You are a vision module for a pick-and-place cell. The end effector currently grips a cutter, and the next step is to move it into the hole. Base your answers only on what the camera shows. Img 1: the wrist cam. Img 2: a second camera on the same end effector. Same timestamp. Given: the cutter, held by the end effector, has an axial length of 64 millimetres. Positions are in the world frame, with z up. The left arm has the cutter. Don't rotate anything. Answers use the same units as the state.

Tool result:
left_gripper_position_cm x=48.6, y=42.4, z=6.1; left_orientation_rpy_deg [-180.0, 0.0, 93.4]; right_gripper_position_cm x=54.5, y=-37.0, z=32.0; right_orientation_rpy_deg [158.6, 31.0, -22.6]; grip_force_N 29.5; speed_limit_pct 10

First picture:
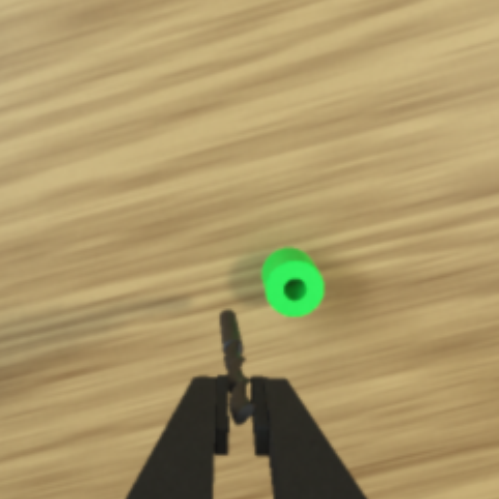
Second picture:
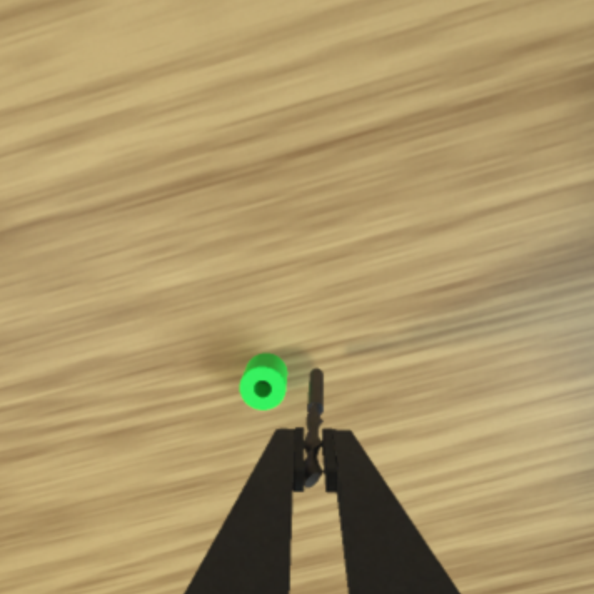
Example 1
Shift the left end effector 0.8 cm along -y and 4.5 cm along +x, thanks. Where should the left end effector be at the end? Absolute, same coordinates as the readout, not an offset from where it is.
x=53.1, y=41.6, z=6.1

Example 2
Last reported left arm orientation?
[-180.0, 0.0, 93.4]
